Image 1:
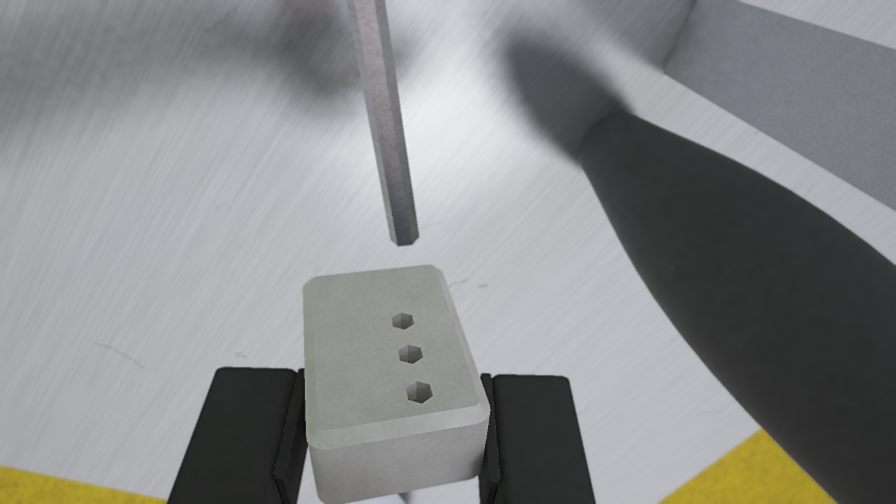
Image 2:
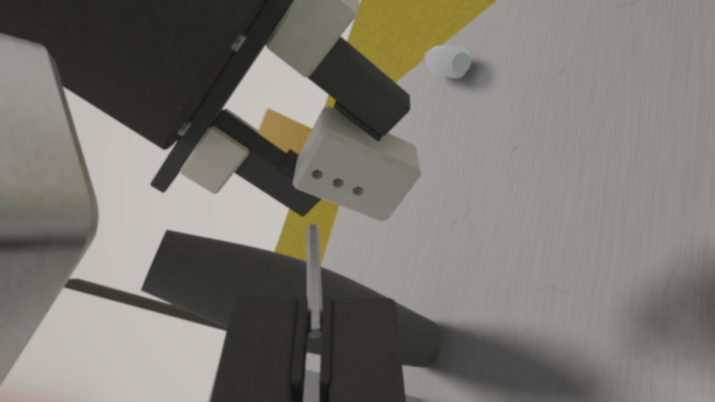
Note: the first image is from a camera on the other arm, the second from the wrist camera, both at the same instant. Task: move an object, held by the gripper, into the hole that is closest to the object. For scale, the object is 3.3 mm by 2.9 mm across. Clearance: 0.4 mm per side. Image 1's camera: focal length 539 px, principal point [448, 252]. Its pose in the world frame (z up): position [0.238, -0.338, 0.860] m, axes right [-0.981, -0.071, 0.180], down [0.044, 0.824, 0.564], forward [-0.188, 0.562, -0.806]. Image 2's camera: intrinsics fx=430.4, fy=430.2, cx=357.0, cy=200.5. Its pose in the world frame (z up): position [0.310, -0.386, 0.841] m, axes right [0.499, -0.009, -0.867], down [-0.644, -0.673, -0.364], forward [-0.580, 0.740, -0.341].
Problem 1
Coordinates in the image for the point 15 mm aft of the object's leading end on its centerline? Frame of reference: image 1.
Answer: [384, 112]
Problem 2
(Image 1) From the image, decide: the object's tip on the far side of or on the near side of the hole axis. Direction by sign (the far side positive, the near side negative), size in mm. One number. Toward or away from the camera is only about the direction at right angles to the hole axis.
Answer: -0.3
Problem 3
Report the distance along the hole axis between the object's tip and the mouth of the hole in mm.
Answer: 27.1 mm
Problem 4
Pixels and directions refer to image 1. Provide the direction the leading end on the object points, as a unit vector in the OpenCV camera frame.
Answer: [0.09, 0.82, 0.57]
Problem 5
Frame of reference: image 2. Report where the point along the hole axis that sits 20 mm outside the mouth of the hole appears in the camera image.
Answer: [311, 215]
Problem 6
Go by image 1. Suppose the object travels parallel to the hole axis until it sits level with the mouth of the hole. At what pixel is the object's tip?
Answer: [405, 394]
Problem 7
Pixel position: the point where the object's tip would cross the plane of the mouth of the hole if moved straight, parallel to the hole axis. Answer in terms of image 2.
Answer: [319, 170]
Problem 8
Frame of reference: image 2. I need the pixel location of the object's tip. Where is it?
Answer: [312, 228]
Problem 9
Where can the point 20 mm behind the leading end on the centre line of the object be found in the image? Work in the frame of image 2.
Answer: [314, 280]
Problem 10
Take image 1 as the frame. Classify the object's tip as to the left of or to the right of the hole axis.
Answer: left
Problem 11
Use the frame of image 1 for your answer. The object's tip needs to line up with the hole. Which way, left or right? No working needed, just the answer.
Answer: right
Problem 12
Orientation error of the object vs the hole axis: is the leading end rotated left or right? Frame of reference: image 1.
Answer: right
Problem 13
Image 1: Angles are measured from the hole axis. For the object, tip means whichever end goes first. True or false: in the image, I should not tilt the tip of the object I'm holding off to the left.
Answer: False
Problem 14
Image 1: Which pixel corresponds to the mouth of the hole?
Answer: [419, 392]
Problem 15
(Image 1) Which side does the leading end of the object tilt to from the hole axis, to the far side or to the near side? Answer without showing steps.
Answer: near side
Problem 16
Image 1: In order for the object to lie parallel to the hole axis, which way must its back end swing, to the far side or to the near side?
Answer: near side
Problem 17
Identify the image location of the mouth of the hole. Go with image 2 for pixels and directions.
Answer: [317, 174]
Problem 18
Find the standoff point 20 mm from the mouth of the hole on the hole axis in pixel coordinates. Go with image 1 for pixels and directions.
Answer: [421, 285]
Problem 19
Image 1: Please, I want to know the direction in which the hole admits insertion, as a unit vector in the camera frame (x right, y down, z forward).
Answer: [-0.04, 0.80, 0.59]
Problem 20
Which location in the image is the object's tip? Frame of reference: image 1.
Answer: [405, 239]
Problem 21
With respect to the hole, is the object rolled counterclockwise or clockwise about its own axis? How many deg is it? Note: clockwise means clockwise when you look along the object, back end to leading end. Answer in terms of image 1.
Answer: 21° counterclockwise
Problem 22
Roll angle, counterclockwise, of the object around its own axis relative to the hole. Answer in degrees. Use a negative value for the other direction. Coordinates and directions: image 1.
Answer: 21
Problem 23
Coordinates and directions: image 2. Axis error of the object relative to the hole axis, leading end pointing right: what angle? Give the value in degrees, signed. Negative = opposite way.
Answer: -5
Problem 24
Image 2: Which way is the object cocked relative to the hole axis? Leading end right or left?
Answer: left
